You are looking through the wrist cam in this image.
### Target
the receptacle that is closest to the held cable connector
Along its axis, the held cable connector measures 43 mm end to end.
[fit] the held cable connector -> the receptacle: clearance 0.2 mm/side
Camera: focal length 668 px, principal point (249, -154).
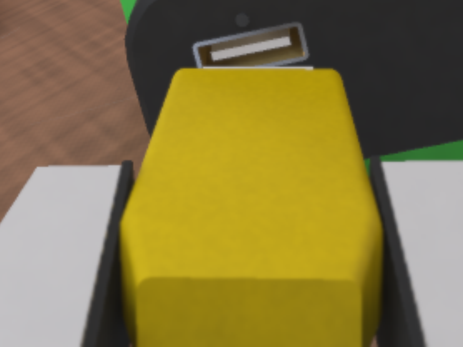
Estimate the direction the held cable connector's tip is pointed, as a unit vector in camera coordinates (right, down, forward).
[0.03, -0.05, 1.00]

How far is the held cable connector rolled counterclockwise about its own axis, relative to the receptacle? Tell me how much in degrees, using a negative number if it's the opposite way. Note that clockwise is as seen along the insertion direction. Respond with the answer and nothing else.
-12.4

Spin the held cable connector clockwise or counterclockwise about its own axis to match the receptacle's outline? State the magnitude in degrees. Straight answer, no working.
counterclockwise, 12.4°

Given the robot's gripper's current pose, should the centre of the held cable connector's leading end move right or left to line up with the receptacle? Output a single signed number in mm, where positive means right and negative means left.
-1

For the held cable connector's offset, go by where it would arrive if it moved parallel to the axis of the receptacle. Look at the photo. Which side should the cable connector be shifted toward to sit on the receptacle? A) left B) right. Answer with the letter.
A

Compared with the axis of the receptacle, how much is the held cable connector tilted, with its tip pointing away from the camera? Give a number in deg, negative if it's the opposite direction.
9.3

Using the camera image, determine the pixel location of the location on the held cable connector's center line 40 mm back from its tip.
(249, 297)

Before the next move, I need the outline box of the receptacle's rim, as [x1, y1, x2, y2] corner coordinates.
[196, 25, 304, 76]

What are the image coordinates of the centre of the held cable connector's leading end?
(258, 82)

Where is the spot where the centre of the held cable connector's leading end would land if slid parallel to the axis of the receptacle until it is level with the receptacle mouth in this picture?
(258, 50)

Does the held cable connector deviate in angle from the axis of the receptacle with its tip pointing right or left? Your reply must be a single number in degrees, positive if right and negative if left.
1.1

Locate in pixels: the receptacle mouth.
(250, 51)

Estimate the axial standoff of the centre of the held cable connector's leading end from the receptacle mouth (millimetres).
8 mm
